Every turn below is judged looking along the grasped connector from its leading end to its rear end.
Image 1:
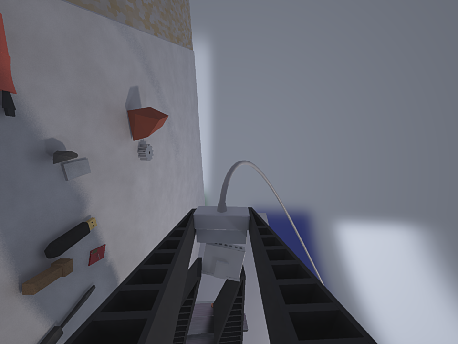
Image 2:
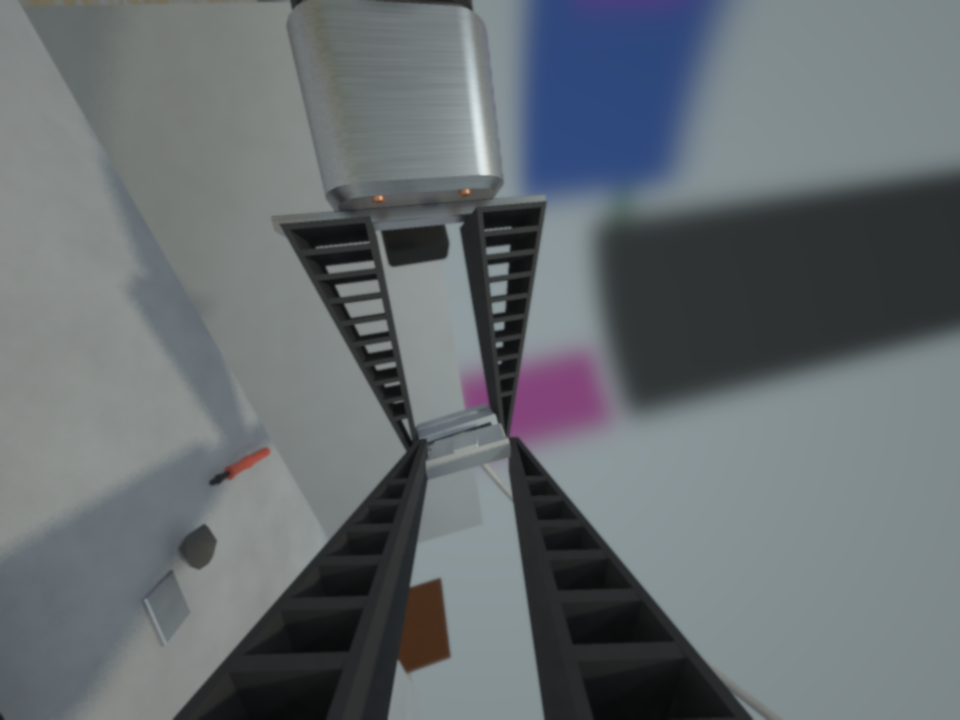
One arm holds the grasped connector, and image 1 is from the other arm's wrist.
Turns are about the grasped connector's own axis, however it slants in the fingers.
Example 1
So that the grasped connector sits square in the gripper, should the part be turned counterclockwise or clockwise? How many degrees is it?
counterclockwise, 15°
